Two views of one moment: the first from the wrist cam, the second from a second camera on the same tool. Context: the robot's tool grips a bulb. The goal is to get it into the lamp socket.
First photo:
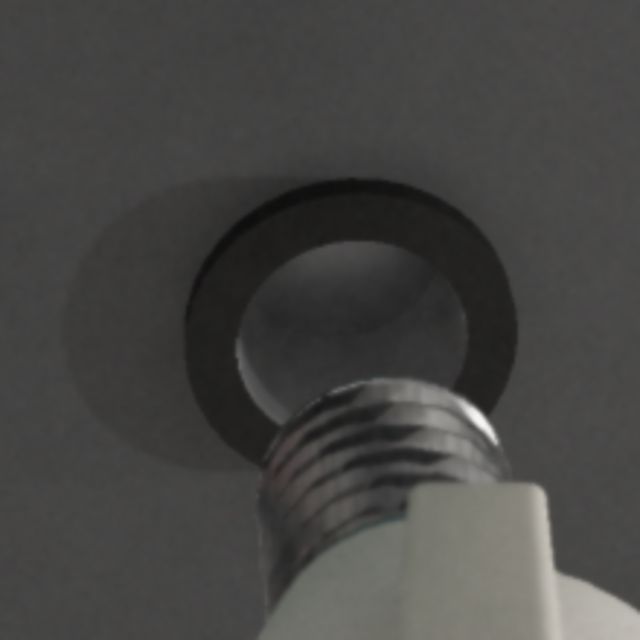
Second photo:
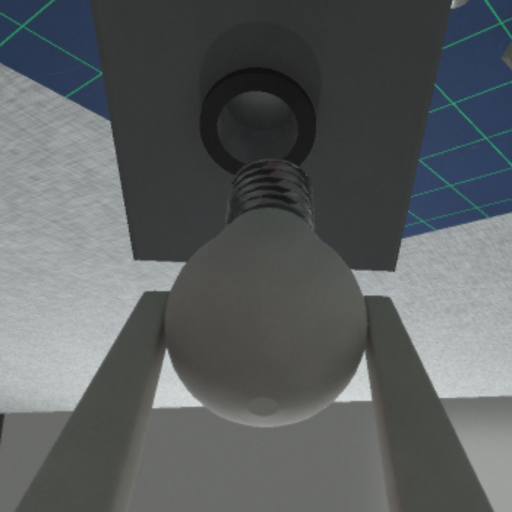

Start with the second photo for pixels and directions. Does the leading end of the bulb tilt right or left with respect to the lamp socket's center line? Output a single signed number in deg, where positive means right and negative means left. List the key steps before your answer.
Leading end at x=271, y=191
50 mm back along its center line: x=263, y=392
If it were straight, that would be at x=257, y=387
The difference has a component of 6.4 px right
At about 6.95 px/mm, that's 6.4 / 6.95 = 0.9 mm
Its tail end leans asin(0.9 / 50) = 1° that way, so its leading end points left
Final answer: -1
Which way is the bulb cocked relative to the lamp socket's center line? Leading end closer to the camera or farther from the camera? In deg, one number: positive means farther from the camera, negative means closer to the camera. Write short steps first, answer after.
Leading end at x=271, y=191
50 mm back along its center line: x=263, y=392
If it were straight, that would be at x=257, y=387
The difference has a component of 5.0 px farther from the camera
At about 4.37 px/mm, that's 5.0 / 4.37 = 1.1 mm
Its tail end leans asin(1.1 / 50) = 1° that way, so its leading end points closer to the camera
Final answer: -1
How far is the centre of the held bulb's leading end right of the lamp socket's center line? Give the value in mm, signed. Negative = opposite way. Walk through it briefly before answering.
Leading end at x=271, y=191, lamp socket at x=257, y=130
Gap along the axis ≈ 24.7 mm
Pushed straight in, it lands at x=275, y=130
Its miss has a component of 18.1 px right
Scale that way ≈ 4.4 px/mm
Offset = 18.1 / 4.4 = 4.1 mm
Final answer: 4.1
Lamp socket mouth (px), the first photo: x=353, y=344
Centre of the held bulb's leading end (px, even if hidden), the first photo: x=380, y=479
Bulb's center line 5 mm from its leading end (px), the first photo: x=389, y=523
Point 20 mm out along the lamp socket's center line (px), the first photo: x=375, y=491
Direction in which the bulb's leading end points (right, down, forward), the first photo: [-0.16, -0.32, 0.93]
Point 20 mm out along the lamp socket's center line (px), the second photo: x=252, y=178
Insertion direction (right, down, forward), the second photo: [0.03, -0.70, 0.71]
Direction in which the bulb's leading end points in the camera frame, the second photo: [0.01, -0.72, 0.69]
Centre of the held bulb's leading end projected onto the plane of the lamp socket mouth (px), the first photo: x=352, y=298
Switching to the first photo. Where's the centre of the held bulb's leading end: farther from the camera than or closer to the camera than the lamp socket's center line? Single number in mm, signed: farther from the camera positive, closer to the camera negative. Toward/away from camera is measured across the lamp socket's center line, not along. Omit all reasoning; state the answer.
-4.1
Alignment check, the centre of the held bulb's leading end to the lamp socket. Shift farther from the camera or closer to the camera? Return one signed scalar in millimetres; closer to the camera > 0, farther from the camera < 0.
-4.1
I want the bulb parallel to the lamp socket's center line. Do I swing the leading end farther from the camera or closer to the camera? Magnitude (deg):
Closer, 1°
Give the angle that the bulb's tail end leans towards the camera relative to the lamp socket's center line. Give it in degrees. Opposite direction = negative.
1
